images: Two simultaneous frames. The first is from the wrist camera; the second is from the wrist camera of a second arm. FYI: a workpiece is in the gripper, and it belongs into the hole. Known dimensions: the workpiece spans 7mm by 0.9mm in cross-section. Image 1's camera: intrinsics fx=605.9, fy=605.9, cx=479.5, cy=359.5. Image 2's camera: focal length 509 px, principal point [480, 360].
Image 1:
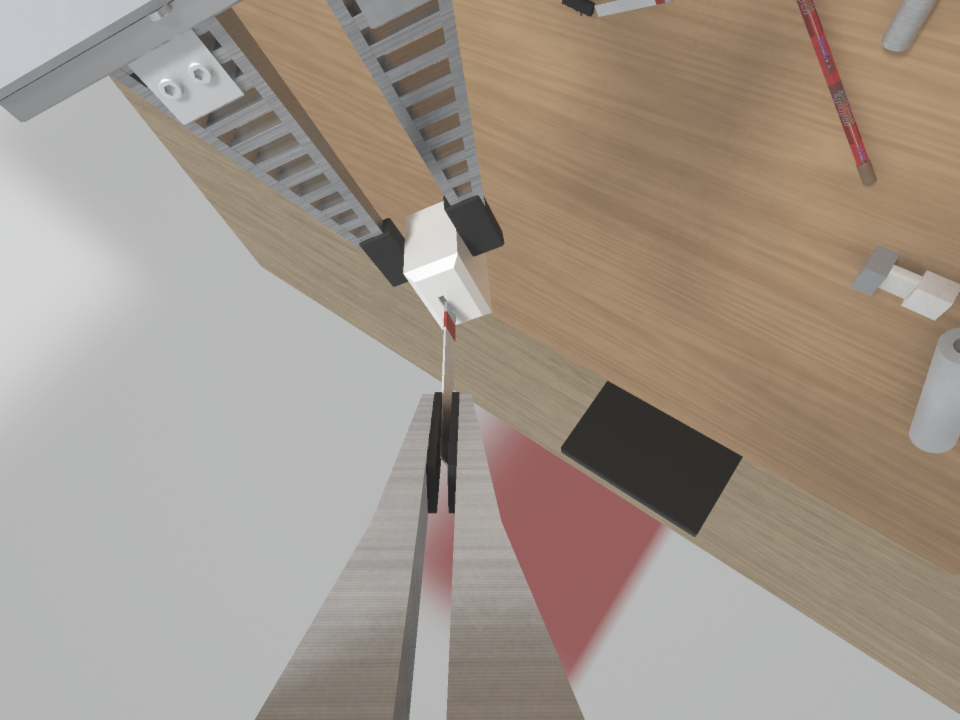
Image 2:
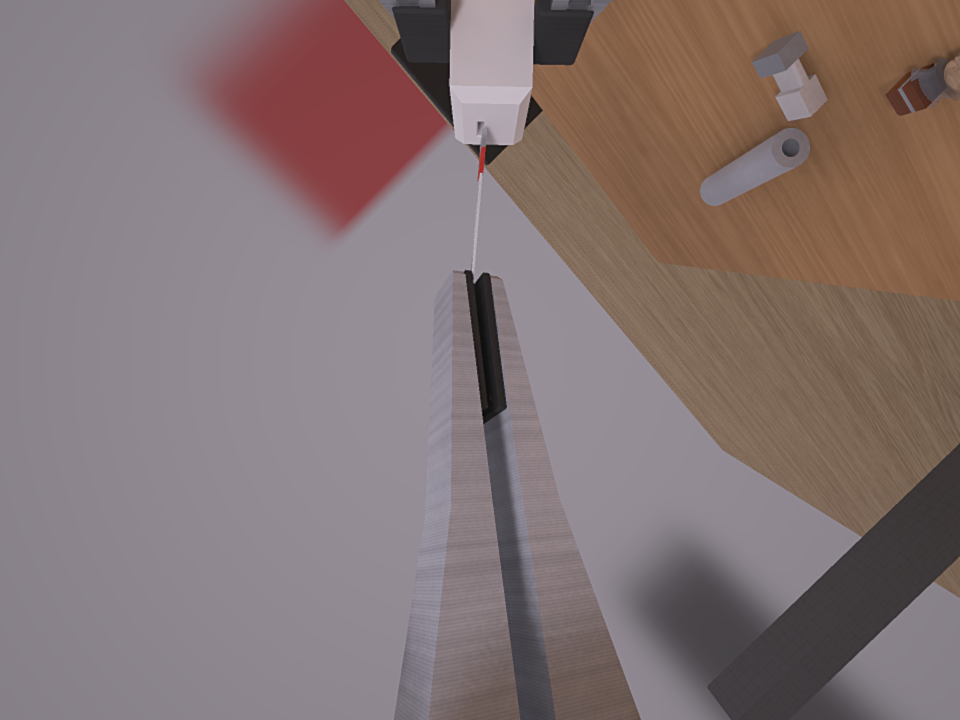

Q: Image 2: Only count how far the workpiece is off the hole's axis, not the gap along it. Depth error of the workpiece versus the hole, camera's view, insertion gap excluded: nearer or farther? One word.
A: farther
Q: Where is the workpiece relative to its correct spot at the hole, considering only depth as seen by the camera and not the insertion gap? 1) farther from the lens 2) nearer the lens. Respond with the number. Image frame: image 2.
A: 1
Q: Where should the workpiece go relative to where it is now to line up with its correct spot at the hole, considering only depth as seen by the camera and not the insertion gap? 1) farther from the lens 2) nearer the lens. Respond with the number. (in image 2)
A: 2
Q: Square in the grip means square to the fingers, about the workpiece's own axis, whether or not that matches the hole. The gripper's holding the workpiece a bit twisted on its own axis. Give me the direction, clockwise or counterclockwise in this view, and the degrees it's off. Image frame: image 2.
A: Counterclockwise, 19°
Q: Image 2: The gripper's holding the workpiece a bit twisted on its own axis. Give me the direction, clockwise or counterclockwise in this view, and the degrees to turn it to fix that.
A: Clockwise, 19°
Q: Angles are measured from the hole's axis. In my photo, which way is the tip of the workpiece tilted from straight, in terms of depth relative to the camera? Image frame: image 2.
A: Toward the camera
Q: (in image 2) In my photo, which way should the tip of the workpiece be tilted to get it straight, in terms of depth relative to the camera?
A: Away from the camera
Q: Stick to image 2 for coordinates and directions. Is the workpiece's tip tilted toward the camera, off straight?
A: Yes.
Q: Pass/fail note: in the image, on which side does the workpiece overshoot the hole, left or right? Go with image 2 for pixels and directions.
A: Right
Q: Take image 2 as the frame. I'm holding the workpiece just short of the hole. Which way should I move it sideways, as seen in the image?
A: Left.
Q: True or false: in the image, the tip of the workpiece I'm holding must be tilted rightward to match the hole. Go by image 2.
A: False
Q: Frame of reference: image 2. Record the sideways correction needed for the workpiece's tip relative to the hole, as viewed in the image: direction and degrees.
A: Left, 4°
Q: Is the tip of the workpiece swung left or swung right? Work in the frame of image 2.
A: It's swung right.
